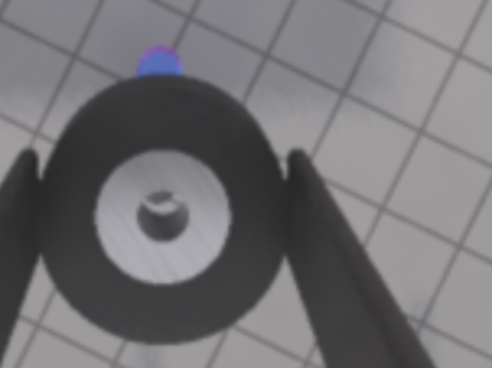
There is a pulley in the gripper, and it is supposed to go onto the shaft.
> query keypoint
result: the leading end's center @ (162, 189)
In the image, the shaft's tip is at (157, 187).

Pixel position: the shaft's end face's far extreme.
(157, 204)
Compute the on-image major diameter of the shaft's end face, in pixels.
35 px
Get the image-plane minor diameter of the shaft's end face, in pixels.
34 px
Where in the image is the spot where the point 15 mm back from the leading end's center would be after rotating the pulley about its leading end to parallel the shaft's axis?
(162, 216)
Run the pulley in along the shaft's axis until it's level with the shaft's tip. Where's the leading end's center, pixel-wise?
(162, 185)
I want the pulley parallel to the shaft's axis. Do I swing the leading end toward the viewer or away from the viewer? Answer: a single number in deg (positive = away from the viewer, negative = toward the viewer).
0
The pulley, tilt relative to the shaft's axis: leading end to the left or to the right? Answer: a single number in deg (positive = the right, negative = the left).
0
